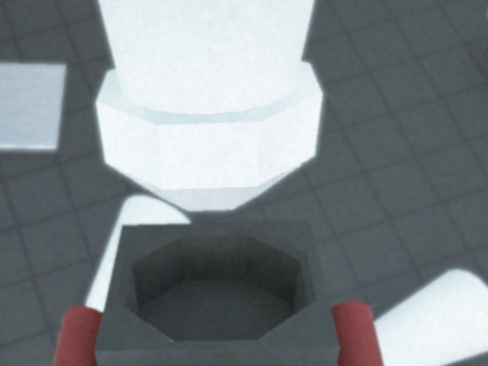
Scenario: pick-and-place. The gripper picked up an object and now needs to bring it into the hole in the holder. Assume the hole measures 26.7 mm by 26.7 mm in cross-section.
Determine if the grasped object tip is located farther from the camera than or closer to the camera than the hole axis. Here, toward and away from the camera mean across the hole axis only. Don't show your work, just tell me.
farther
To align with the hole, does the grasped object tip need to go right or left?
right
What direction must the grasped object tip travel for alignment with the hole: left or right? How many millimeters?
right, 0.6 mm
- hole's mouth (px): (215, 277)
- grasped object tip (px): (209, 185)
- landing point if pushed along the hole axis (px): (210, 257)
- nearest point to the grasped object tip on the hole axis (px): (214, 203)
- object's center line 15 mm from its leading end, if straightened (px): (207, 62)
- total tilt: 0 deg
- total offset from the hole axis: 5.3 mm
